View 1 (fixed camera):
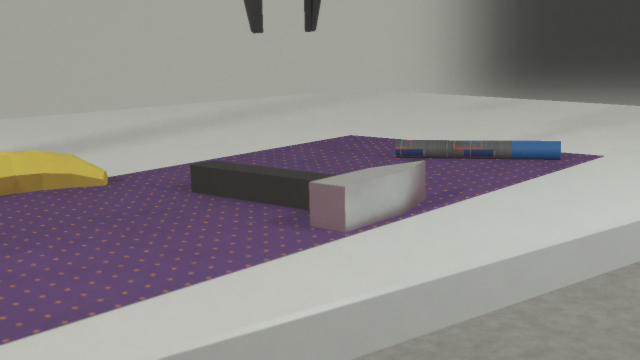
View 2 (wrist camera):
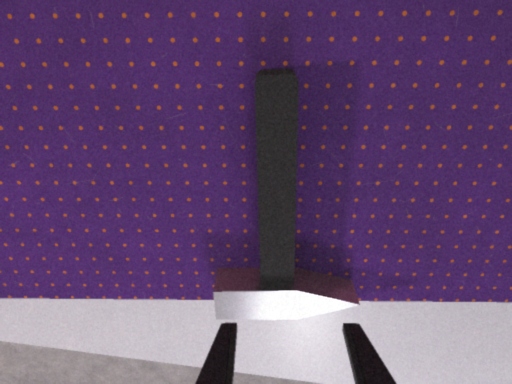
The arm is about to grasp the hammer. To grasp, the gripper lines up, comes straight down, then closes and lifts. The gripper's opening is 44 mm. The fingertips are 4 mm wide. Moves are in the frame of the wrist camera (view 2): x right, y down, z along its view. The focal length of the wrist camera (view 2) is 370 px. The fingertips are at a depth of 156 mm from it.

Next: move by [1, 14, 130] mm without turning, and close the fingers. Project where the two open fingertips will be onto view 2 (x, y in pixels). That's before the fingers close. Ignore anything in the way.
[247, 282] and [304, 282]

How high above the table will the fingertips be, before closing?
3 mm

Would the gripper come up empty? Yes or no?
Yes

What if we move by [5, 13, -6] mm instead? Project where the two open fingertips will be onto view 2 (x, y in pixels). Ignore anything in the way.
[248, 362] and [358, 363]

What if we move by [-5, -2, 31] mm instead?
[231, 299] and [318, 299]

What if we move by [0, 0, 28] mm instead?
[240, 305] and [328, 305]

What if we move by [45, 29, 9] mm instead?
[338, 383] and [438, 383]

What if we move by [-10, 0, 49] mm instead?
[224, 294] and [303, 294]

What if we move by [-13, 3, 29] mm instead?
[214, 310] and [302, 310]
